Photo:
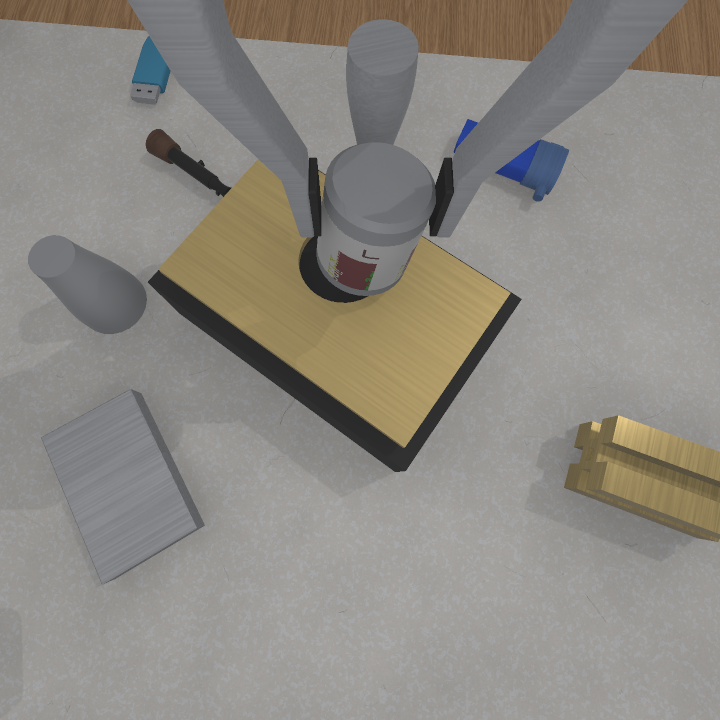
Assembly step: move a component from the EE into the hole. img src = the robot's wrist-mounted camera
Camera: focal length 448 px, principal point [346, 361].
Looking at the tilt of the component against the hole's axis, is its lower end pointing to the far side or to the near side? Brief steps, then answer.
Lower end at [360, 258]
30 mm back along its center line: [376, 205]
If it were straight, that would be at [364, 213]
The difference has a component of 9.3 px to the far side
At about 2.82 px/mm, that's 9.3 / 2.82 = 3.3 mm
Its upper end leans asin(3.3 / 30) = 6° that way, so its lower end points to the near side
=> Near side
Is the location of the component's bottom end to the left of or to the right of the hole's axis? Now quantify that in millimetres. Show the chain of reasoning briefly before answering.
Lower end at [360, 258], hole at [343, 260]
Gap along the axis ≈ 6.0 mm
Pushed straight in, it lands at [360, 266]
Its miss has a component of 16.8 px right
Scale that way ≈ 2.56 px/mm
Offset = 16.8 / 2.56 = 6.6 mm
=> Right, 6.6 mm
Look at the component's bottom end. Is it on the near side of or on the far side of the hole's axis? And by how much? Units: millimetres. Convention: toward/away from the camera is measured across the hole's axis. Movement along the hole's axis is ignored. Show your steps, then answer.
Lower end at [360, 258], hole at [343, 260]
Gap along the axis ≈ 6.0 mm
Pushed straight in, it lands at [360, 266]
Its miss has a component of 5.1 px to the near side
Scale that way ≈ 2.34 px/mm
Offset = 5.1 / 2.34 = 2.2 mm
=> Near side, 2.2 mm
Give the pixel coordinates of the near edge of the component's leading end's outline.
[360, 293]
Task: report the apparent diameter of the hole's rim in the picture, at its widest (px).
91 px
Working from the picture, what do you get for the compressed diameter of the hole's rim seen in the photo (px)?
82 px
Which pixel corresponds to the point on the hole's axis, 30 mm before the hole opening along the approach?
[343, 217]
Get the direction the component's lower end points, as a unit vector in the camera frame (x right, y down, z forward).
[-0.13, 0.35, 0.93]
